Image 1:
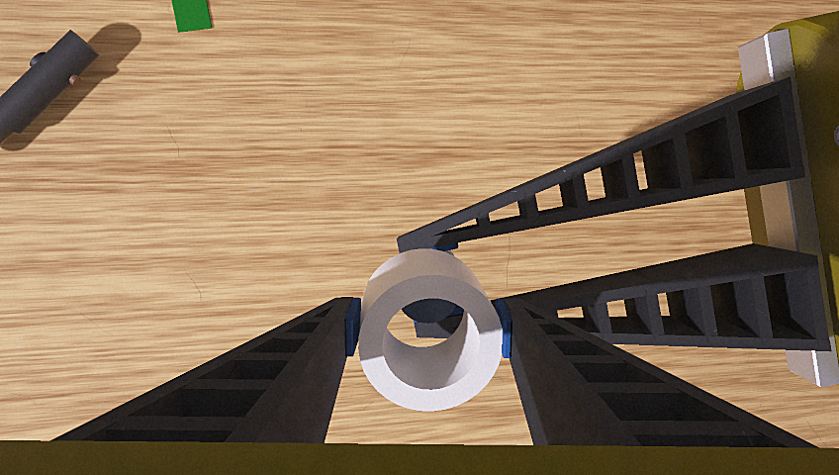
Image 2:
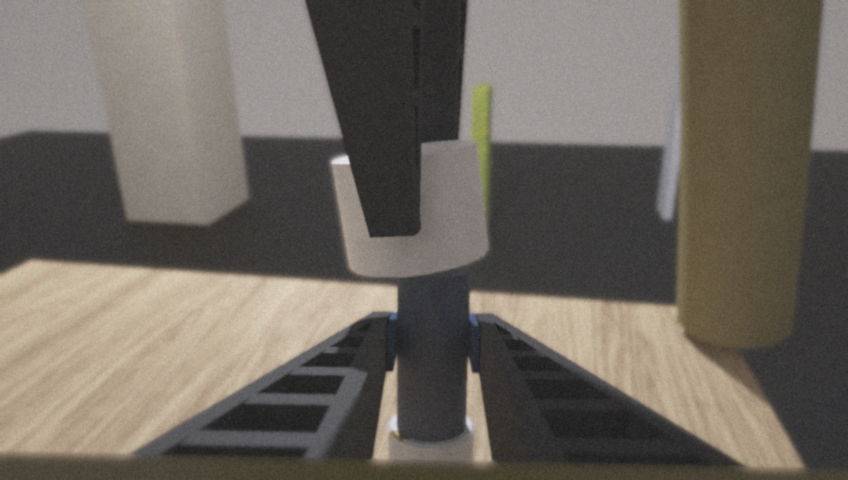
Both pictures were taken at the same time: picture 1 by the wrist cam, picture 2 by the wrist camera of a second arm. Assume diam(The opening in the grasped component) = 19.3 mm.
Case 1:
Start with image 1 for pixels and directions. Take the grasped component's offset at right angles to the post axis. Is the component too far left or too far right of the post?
left
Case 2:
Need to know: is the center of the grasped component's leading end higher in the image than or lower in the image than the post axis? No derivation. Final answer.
Lower
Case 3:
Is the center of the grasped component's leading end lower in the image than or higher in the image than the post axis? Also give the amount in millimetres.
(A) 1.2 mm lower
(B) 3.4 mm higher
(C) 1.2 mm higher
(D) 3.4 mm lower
D
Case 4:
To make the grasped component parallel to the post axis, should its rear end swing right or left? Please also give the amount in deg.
Left, 5°
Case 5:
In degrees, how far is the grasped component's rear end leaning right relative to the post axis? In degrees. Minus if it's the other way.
5
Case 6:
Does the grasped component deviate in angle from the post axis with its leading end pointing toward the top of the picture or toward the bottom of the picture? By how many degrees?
Up, 8°
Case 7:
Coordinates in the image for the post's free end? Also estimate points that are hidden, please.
x=427, y=292
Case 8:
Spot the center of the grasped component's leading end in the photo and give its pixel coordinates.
x=423, y=308
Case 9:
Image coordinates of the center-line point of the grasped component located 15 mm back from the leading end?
x=428, y=332
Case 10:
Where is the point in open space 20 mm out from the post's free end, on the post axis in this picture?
x=427, y=309
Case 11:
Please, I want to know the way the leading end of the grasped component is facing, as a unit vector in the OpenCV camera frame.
[-0.07, -0.22, 0.97]
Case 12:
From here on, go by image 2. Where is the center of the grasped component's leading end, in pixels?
x=419, y=255
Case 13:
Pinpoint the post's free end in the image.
x=434, y=268
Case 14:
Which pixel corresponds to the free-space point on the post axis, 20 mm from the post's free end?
x=435, y=170
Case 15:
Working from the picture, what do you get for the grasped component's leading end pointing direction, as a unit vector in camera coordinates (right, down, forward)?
[0.13, 0.96, 0.24]
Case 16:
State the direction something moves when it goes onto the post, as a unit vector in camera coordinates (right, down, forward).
[-0.01, 0.98, 0.19]
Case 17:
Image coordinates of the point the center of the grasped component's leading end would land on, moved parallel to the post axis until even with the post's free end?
x=418, y=266
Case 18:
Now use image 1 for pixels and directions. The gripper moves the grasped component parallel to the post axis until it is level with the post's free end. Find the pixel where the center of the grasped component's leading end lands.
x=423, y=306
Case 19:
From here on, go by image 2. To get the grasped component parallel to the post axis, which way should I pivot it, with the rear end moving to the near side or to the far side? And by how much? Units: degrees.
Far side, 3°
